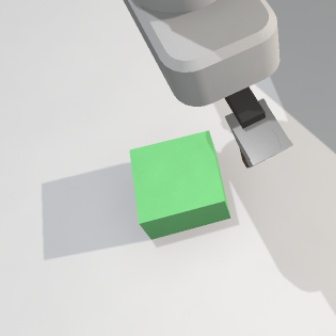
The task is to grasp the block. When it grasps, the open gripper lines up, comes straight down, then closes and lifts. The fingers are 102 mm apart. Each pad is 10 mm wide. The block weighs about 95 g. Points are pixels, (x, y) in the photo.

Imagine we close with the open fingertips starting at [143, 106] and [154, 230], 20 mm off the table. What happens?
It's held firmly, and lifts cleanly.
